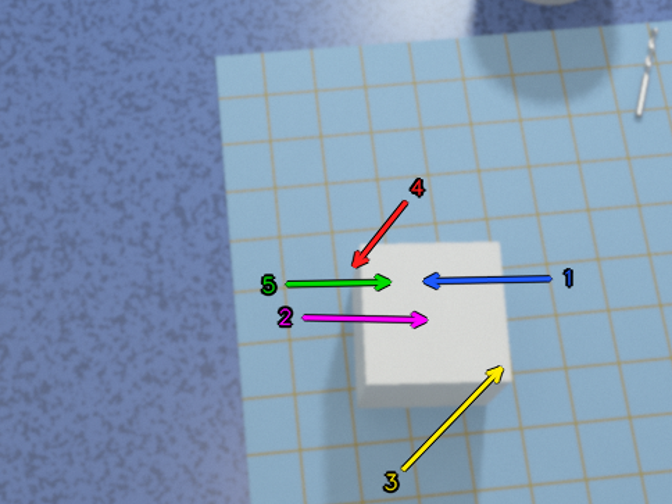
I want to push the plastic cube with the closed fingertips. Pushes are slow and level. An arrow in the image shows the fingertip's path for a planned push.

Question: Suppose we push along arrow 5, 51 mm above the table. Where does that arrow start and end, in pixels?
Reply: From [288, 284] to [388, 282]

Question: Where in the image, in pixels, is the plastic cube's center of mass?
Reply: [425, 328]

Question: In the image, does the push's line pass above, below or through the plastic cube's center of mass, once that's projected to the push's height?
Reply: Above it

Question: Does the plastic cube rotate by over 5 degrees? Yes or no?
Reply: Yes
